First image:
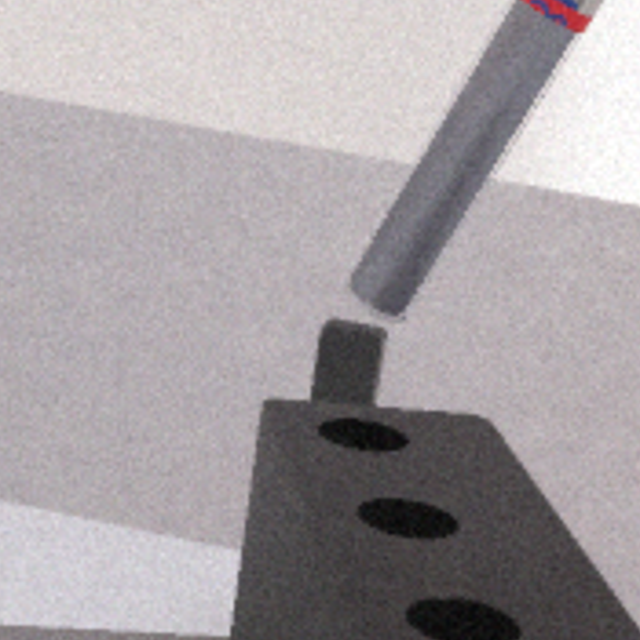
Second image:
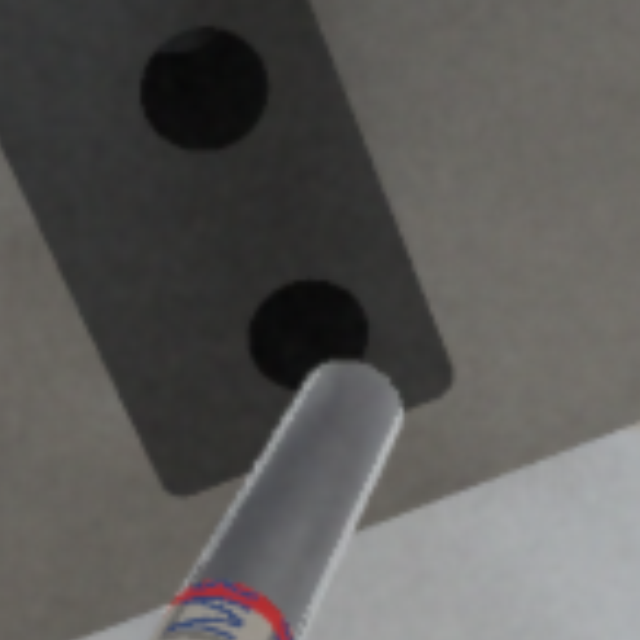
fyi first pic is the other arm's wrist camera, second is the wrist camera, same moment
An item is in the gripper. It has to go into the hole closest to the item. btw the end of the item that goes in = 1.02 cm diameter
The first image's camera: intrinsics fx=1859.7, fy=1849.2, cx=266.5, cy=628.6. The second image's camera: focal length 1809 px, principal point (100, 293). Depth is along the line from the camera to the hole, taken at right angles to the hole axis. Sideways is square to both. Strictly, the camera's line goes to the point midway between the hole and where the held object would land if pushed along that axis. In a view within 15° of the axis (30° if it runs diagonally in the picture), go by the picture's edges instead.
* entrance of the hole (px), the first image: (363, 434)
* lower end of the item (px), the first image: (371, 303)
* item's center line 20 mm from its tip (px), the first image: (448, 178)
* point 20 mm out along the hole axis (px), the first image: (385, 298)
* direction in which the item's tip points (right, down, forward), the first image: [-0.47, 0.74, 0.47]
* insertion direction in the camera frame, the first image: [-0.13, 0.89, 0.43]
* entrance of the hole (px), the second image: (308, 336)
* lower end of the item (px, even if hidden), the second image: (352, 404)
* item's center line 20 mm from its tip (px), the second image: (304, 496)
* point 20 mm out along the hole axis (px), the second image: (337, 418)
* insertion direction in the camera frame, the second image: [-0.04, -0.38, 0.93]
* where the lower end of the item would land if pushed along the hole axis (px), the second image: (323, 327)
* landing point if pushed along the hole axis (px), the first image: (350, 434)
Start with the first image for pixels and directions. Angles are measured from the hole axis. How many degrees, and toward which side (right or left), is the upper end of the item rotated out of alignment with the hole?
21° to the right
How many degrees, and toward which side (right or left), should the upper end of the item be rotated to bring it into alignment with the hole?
21° to the left
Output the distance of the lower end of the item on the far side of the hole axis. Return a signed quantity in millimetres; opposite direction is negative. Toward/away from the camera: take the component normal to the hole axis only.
-1
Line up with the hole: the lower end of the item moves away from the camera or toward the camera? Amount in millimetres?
1 mm away
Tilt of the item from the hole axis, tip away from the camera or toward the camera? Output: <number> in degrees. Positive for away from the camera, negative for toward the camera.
4
